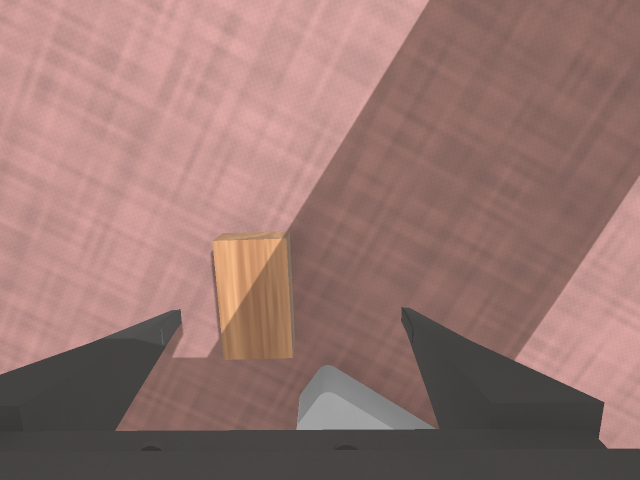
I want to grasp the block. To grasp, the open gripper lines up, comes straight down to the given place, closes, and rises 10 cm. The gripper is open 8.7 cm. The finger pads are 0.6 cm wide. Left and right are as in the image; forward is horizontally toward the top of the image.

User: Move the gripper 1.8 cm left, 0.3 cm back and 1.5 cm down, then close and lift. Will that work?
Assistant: No.
